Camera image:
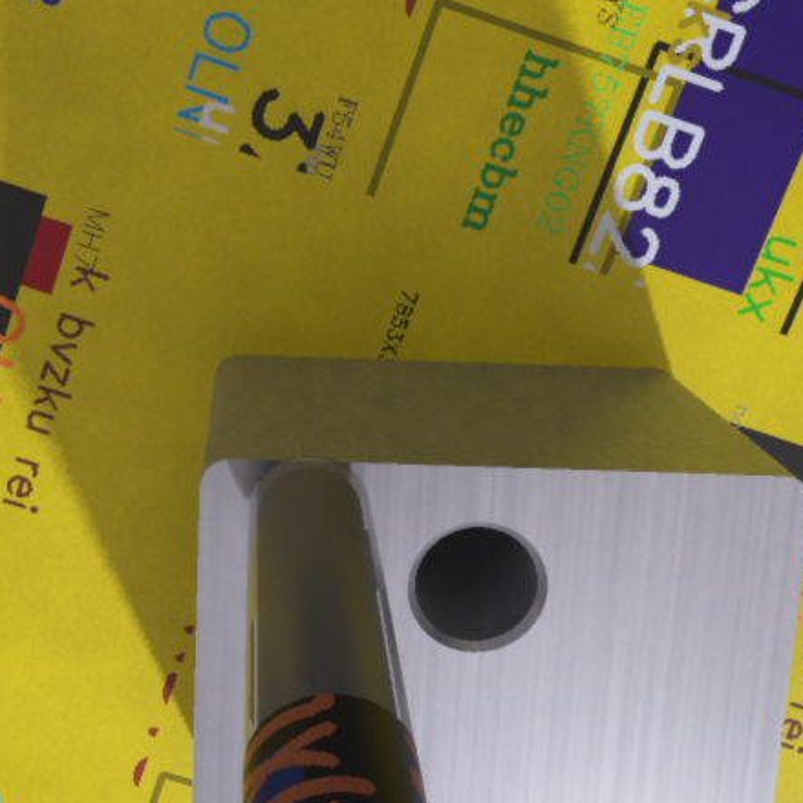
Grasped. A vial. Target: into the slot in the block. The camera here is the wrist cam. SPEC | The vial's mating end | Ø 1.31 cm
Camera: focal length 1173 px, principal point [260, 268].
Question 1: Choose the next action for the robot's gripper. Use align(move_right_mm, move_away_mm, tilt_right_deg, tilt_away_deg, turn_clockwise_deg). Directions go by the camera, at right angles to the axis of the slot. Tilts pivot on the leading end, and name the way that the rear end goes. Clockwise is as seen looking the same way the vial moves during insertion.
align(15.4, 14.9, 2, -6, 0)
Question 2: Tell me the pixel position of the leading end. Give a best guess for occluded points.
[309, 506]
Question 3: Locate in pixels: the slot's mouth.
[477, 588]
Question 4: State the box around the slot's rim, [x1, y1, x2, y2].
[416, 530, 539, 644]
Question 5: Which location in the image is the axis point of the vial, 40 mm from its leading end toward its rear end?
[331, 772]
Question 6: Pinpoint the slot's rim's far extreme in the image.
[491, 643]
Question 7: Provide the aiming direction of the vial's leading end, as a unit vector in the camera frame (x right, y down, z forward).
[0.00, -0.30, 0.95]
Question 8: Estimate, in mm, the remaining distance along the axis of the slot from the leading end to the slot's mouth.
2.1 mm
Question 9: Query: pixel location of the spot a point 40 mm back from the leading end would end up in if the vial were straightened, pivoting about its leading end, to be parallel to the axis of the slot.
[330, 720]
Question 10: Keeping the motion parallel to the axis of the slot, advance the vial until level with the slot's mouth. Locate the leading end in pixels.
[308, 499]
